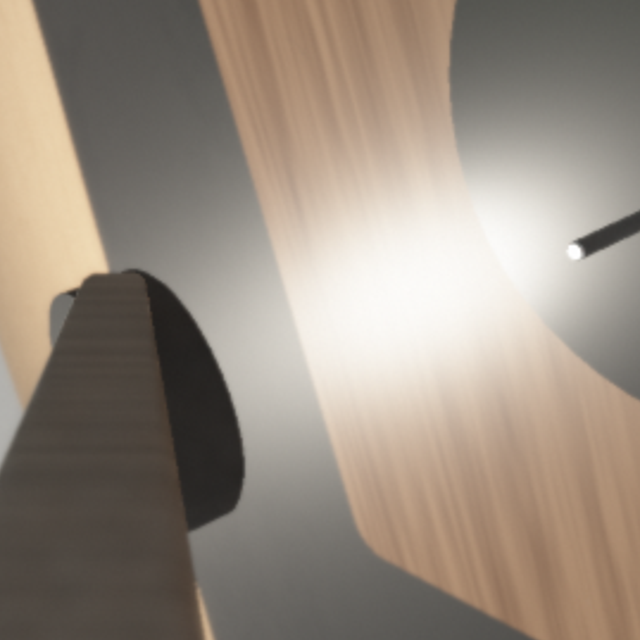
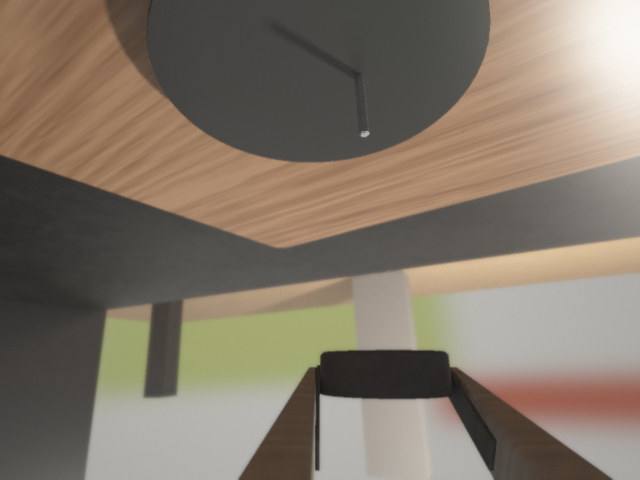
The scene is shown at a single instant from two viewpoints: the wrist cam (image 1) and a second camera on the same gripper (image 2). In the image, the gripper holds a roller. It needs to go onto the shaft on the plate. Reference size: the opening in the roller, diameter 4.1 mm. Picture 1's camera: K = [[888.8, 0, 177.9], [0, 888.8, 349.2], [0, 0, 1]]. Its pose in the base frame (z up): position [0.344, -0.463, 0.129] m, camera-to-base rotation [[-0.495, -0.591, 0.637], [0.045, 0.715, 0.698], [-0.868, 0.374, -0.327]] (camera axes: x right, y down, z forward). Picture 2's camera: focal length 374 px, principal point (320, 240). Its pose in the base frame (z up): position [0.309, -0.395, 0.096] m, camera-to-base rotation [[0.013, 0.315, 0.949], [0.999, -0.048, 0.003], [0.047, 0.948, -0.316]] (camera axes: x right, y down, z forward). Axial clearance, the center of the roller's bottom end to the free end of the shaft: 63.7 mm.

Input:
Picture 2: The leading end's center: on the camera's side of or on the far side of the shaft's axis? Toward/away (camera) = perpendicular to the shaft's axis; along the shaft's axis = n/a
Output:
far side
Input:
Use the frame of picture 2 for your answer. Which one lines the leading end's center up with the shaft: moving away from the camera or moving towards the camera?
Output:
towards
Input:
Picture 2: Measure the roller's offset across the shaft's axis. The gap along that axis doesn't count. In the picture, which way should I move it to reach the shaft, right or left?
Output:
right
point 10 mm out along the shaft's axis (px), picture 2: (367, 163)
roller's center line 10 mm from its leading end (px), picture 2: (384, 391)
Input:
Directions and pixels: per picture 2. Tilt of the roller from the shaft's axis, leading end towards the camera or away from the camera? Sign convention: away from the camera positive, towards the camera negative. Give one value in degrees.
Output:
+1
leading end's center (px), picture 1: (177, 391)
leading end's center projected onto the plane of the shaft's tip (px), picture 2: (363, 147)
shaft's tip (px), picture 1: (574, 251)
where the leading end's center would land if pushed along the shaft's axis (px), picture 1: (538, 229)
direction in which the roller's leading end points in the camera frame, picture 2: [0.00, -0.95, 0.32]
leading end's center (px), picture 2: (382, 351)
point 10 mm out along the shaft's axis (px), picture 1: (524, 275)
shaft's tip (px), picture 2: (364, 134)
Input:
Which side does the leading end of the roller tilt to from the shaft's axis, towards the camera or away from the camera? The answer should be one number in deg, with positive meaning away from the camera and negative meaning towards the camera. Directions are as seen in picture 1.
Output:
+2
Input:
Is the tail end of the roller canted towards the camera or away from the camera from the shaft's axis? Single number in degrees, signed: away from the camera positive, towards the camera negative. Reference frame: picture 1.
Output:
-2
